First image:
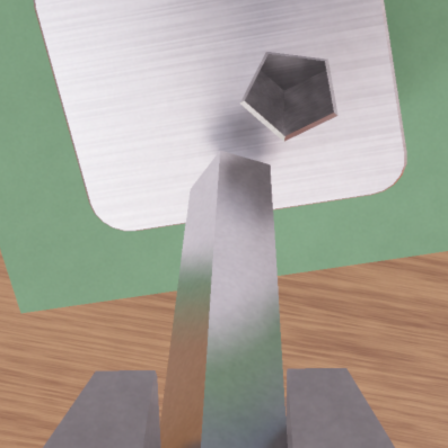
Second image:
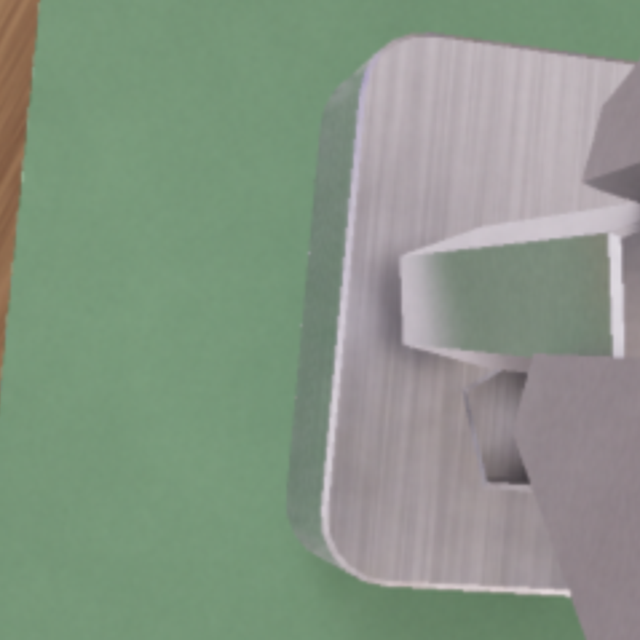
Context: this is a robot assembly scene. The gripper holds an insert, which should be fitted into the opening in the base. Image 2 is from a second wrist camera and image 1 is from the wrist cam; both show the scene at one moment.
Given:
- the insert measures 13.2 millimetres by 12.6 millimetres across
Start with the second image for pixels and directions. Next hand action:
Tilt the insert's back end 2° up in the image, pivoting on its tip. Turn it 10° counterclockwise, as seen from its back end. Move the insert 9.7 mm right and 11.9 mm down in the image. Then slide it straight in.
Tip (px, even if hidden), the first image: x=234, y=186
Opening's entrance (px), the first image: x=291, y=94
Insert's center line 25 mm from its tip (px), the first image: x=232, y=281
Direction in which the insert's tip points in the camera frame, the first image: [-0.01, -0.29, 0.96]
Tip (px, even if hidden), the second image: x=460, y=298
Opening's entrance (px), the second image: x=538, y=422
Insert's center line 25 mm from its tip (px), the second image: x=525, y=297
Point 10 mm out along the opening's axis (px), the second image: x=565, y=424
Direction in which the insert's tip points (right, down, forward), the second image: [-0.32, 0.00, 0.95]
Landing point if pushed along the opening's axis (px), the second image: x=442, y=301
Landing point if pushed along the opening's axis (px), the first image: x=236, y=163
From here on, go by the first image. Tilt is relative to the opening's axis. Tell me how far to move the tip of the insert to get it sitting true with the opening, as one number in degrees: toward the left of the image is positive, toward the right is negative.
-2°
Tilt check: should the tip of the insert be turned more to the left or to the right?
right
